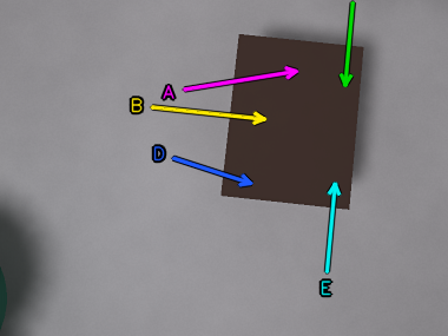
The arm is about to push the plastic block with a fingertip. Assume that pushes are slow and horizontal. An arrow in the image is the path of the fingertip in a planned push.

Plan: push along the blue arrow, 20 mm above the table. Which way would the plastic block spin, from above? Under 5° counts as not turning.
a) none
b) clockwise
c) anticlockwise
c

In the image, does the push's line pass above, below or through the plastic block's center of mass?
Below it

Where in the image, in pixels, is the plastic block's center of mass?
[290, 121]

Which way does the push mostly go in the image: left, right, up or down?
right
